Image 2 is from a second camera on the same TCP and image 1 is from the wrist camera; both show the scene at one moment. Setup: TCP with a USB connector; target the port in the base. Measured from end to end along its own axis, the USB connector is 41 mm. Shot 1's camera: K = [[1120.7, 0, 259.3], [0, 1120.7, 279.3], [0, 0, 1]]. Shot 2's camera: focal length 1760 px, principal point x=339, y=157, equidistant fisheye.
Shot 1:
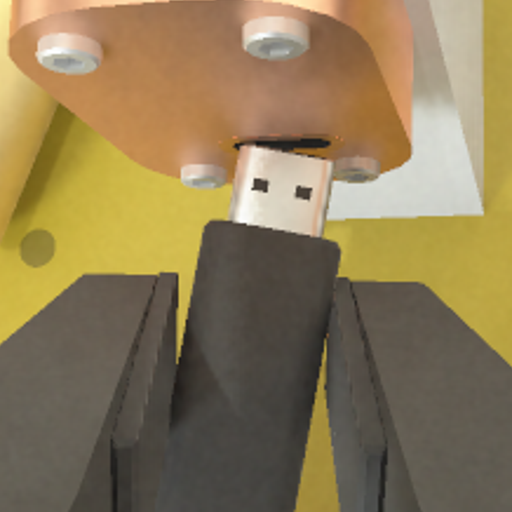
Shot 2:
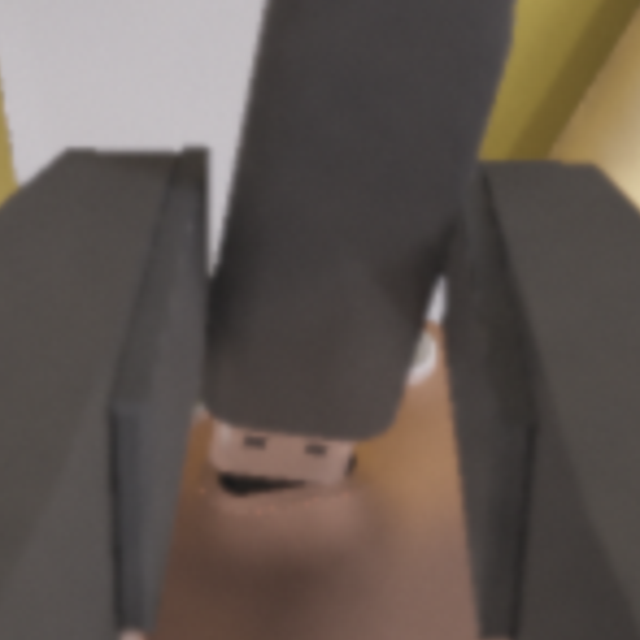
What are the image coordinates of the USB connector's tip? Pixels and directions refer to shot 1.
x=288, y=153
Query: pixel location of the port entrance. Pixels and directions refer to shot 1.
x=281, y=144
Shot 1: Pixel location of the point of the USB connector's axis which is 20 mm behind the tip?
x=245, y=385
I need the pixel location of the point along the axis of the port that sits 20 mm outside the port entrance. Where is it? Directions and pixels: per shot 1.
x=275, y=378
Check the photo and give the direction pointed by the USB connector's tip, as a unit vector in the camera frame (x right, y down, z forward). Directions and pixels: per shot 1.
[0.18, -0.98, 0.07]
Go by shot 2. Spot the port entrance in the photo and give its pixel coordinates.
x=287, y=469
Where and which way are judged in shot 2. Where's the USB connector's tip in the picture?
x=277, y=464
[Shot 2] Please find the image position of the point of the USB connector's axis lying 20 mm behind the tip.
x=336, y=228
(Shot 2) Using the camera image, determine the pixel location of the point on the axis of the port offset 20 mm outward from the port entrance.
x=288, y=263
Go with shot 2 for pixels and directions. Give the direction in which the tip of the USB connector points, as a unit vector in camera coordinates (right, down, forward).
[-0.18, 0.75, 0.64]
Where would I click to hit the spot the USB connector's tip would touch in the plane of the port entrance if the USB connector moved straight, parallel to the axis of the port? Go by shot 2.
x=277, y=471
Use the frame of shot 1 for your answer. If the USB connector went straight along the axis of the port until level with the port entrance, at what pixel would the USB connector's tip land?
x=288, y=144
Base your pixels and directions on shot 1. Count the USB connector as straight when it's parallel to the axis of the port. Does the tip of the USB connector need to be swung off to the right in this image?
No.
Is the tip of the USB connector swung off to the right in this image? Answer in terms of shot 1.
Yes.
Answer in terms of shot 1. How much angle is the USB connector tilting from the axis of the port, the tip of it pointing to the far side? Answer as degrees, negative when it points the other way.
-7
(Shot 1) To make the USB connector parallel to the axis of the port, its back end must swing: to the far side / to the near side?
Near side
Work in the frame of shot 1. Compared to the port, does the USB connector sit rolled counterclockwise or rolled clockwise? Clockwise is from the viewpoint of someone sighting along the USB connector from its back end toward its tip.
Clockwise
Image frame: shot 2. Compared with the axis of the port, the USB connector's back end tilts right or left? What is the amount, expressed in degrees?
9 deg right
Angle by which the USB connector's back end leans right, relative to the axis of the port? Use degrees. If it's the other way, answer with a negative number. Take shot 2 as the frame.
9
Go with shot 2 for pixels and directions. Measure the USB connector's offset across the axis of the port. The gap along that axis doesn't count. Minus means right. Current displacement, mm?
0.6 mm
